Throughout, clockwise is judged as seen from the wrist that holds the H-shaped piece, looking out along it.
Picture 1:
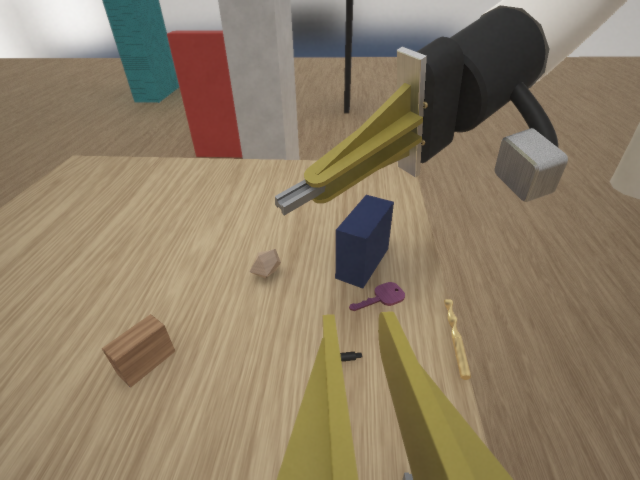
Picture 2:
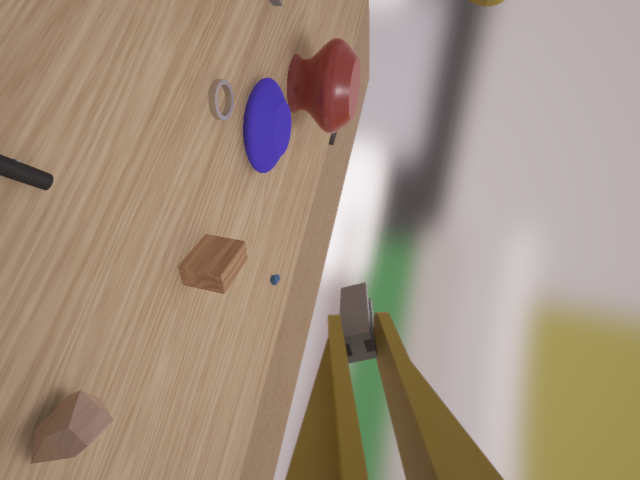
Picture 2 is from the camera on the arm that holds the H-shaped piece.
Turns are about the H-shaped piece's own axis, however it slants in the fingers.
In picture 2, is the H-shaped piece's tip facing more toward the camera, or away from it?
Away
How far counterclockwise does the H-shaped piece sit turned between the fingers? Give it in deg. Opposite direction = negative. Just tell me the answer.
15
